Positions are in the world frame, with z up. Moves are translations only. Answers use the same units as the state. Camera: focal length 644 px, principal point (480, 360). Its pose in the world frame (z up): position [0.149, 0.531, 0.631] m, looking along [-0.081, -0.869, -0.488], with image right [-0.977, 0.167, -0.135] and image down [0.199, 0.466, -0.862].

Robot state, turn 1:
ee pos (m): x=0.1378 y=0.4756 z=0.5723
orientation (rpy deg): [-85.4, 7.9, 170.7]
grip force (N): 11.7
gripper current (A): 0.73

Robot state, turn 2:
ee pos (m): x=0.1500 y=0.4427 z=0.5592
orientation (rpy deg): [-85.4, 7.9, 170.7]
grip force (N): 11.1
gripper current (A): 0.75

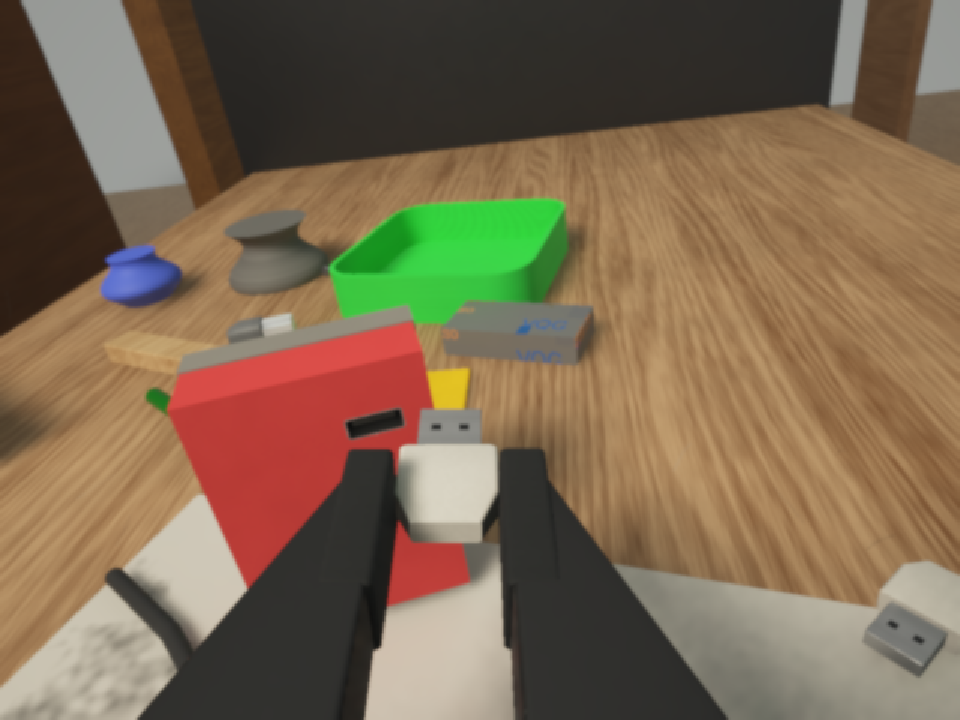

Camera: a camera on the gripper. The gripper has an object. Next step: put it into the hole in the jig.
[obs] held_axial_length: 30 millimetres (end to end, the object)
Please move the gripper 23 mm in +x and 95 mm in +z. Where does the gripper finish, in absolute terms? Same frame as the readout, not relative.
x=0.1730 y=0.4427 z=0.6542

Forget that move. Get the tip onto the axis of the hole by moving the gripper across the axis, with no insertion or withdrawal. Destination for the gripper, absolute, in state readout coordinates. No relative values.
x=0.1654 y=0.4438 z=0.5510

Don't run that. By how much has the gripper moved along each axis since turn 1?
x=0.0122 y=-0.0329 z=-0.0131

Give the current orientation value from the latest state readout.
[-85.4, 7.9, 170.7]

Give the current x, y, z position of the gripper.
x=0.1500 y=0.4427 z=0.5592
